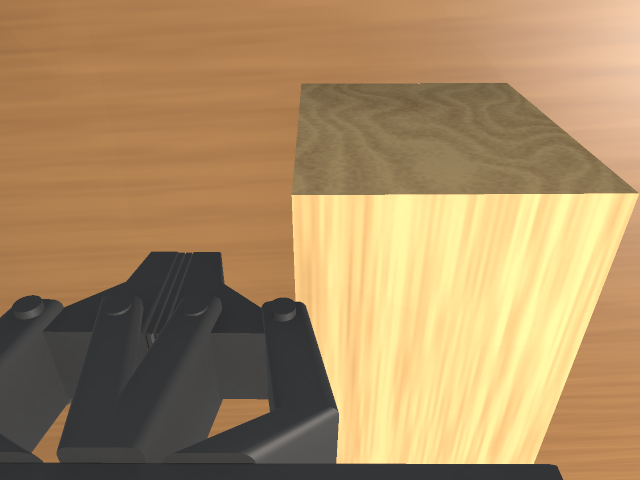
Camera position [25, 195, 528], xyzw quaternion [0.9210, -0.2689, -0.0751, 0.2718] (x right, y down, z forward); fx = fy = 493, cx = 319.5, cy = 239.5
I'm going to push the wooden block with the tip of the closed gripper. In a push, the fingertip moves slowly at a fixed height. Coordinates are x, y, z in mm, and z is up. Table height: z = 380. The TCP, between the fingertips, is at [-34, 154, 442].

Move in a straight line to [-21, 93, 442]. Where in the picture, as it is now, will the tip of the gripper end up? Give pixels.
[379, 415]

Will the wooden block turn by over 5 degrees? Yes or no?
Yes
